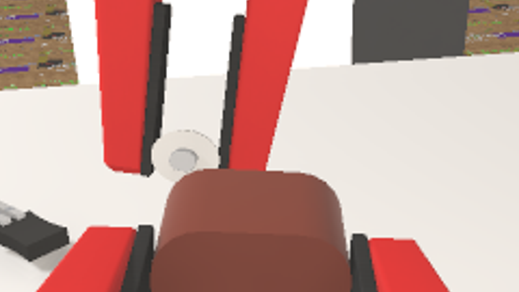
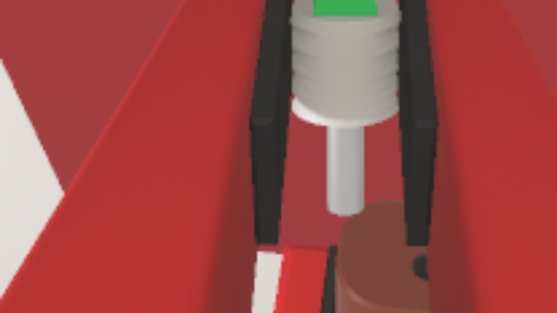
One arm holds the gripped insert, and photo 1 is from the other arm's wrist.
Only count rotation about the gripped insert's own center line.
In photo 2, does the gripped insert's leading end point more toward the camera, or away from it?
Away

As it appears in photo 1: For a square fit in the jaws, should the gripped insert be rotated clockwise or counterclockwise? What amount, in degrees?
1.0° counterclockwise

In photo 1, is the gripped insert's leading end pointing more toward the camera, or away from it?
Toward
